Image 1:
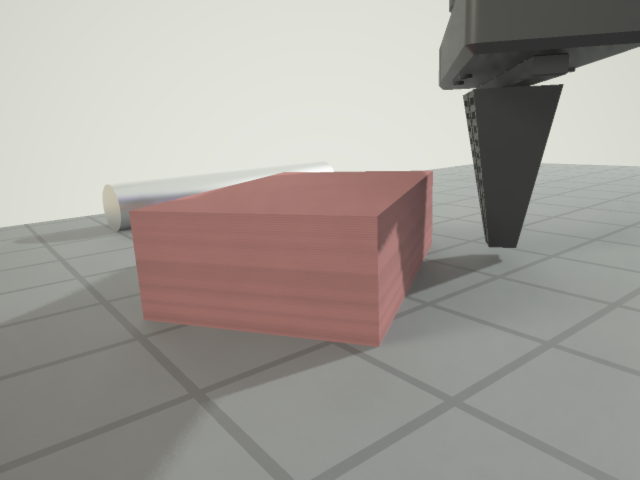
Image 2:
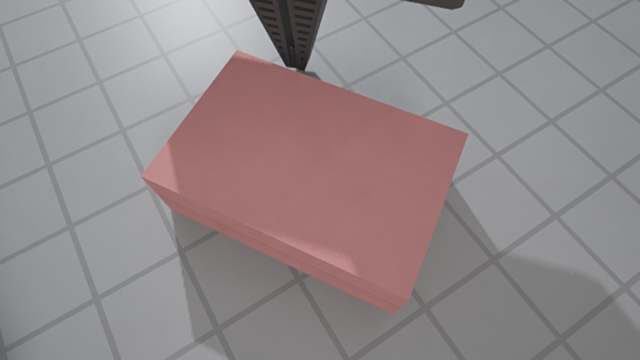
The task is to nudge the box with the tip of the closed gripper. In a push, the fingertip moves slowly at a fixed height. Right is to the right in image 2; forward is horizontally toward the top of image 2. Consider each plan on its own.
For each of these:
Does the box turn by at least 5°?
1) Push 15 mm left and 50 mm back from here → Yes
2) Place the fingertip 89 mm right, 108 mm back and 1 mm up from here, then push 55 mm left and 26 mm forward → Yes
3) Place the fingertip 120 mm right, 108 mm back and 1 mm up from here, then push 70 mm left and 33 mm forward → Yes
